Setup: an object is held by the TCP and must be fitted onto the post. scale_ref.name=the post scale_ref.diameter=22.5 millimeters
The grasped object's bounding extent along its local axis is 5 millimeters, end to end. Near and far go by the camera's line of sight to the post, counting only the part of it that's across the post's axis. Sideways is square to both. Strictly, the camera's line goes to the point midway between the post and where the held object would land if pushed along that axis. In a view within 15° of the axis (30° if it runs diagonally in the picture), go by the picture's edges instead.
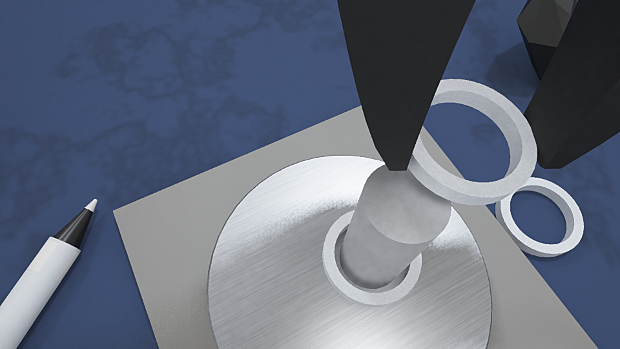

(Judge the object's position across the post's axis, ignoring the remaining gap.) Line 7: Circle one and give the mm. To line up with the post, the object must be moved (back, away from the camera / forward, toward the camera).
Forward, toward the camera, 22.4 mm
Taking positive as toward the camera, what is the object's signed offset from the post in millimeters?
-22.4 mm
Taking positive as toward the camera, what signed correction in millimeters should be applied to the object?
+22.4 mm
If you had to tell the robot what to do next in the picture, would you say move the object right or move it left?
I'd say move it left.
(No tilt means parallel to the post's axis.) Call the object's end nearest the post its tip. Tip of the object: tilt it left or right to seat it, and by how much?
Right by 4°
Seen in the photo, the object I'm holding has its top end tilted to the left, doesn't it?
No
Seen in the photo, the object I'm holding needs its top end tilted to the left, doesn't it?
Yes
